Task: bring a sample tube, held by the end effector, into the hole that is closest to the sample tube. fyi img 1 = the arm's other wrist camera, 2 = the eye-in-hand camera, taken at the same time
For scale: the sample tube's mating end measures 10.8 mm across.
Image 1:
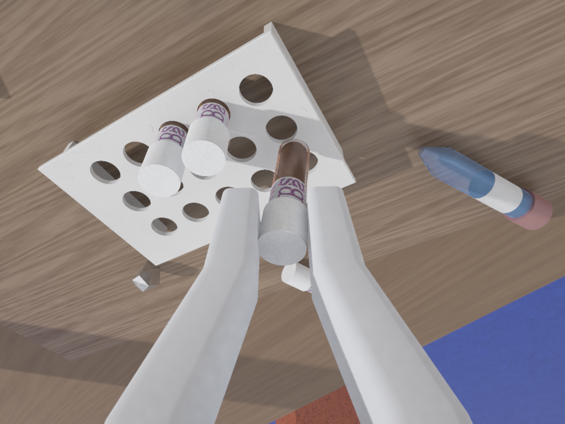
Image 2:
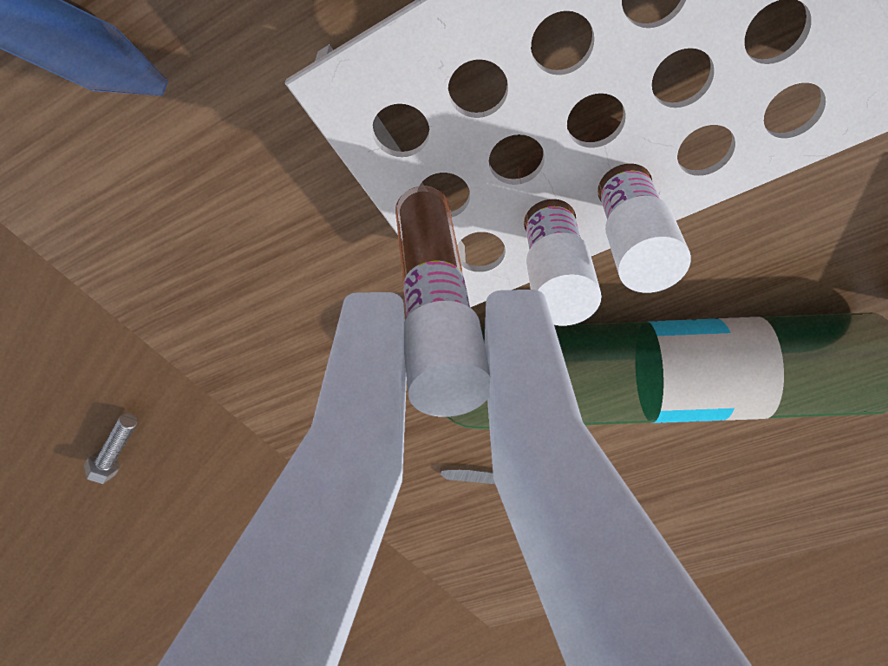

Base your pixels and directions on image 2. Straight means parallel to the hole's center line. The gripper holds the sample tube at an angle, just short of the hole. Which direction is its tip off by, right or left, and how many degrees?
Left, 6 degrees
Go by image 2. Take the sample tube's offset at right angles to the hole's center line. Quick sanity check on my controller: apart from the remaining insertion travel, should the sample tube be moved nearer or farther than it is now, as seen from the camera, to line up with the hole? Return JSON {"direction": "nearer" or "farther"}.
{"direction": "farther"}
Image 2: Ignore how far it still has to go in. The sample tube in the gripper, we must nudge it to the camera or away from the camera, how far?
Away from the camera, 3 mm.
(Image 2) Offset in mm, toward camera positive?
3 mm
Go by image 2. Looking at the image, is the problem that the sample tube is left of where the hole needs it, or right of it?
It's left of it.
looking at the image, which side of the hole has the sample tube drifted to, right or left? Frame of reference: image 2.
left
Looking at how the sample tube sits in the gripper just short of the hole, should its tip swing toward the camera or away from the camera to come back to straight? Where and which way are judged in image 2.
Its tip should swing 3° away from the camera.
